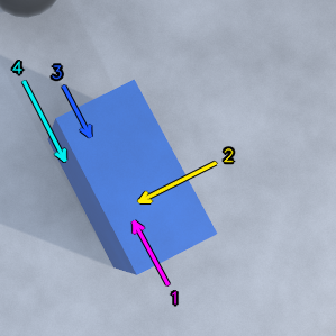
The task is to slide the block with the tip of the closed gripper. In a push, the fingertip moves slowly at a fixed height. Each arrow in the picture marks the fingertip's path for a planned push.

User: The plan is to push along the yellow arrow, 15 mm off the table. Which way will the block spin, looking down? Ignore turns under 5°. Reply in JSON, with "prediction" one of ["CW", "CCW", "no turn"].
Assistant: {"prediction": "CW"}
